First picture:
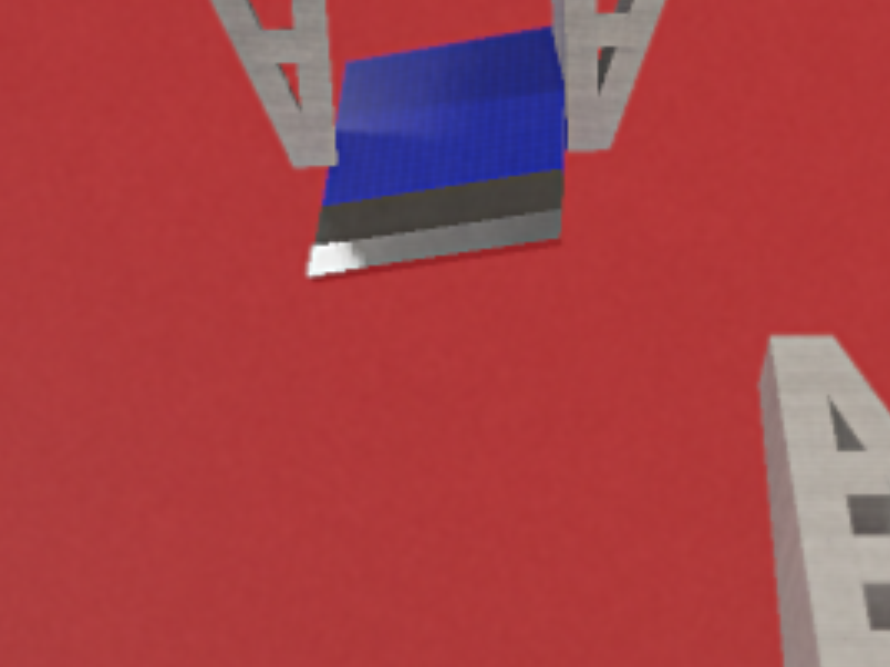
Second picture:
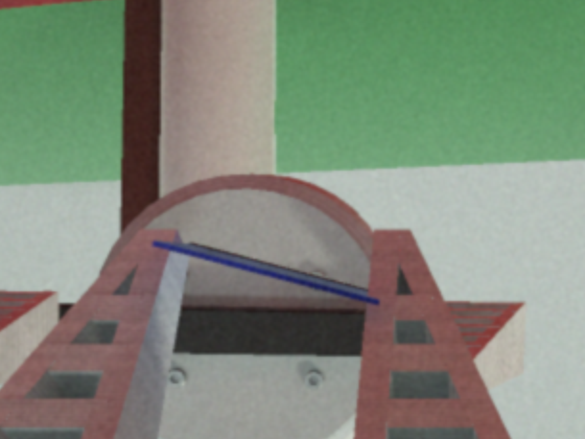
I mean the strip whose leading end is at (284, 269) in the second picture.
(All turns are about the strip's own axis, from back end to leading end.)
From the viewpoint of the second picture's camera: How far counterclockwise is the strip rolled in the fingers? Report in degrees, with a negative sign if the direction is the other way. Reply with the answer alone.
-15
